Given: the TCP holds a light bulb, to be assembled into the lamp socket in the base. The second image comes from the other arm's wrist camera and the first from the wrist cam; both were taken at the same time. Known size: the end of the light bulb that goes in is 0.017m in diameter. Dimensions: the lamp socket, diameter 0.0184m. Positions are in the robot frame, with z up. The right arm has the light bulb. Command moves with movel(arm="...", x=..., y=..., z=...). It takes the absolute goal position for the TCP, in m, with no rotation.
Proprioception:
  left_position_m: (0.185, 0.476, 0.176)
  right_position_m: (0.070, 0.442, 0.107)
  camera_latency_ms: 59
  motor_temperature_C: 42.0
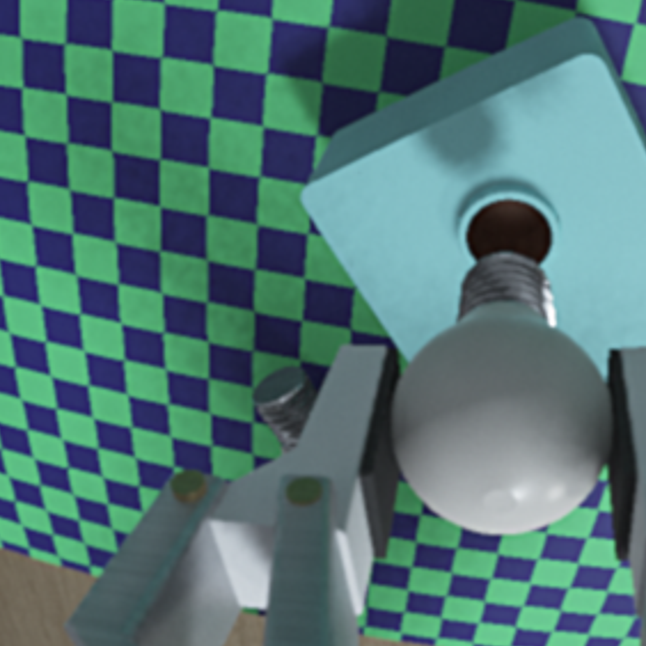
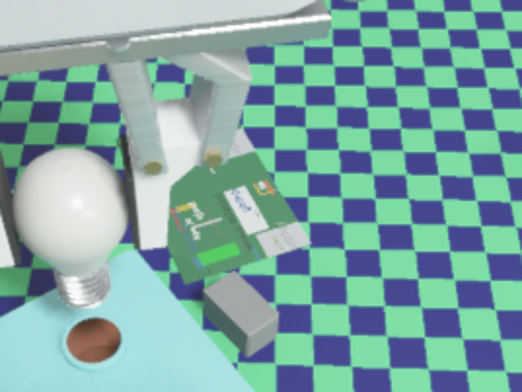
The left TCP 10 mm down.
movel(arm="left", x=0.185, y=0.476, z=0.166)
